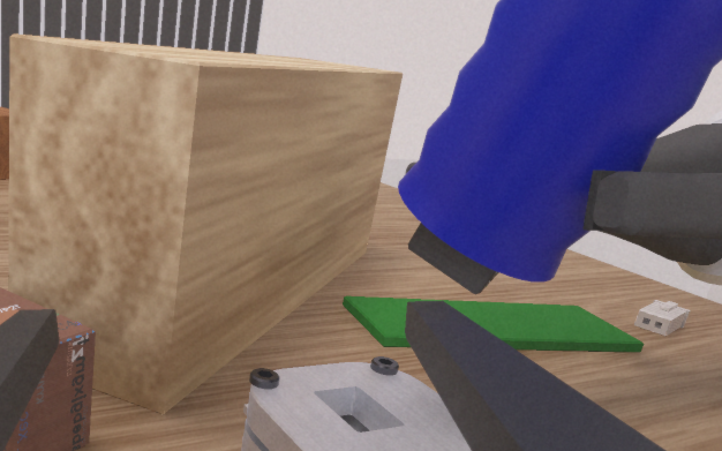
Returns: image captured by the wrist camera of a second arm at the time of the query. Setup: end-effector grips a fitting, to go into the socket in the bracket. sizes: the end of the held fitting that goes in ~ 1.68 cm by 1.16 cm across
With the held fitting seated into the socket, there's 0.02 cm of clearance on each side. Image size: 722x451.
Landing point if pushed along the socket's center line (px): (415, 402)
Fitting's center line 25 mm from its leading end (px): (522, 155)
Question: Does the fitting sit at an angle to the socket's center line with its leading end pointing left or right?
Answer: Left
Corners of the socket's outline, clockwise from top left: (312, 391), (357, 386), (406, 425), (358, 432)
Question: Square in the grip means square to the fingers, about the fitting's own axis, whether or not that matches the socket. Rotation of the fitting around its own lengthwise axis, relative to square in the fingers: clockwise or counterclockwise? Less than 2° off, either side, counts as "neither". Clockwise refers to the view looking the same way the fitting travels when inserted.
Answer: Counterclockwise
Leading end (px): (451, 261)
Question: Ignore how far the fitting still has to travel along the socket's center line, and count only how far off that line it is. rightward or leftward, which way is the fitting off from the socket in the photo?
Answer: rightward
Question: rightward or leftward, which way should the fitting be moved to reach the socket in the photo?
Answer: leftward
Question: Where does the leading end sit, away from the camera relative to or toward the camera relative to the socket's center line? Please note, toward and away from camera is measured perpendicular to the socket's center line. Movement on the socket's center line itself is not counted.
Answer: Away
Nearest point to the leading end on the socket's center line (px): (390, 261)
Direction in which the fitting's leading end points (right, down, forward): [-0.28, 0.68, 0.68]
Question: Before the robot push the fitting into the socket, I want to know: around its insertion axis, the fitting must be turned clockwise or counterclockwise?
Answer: Clockwise
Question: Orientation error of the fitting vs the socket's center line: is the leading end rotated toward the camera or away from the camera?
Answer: Away
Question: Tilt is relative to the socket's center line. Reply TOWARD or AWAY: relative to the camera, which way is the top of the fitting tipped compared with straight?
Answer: TOWARD
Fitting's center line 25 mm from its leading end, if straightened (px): (484, 133)
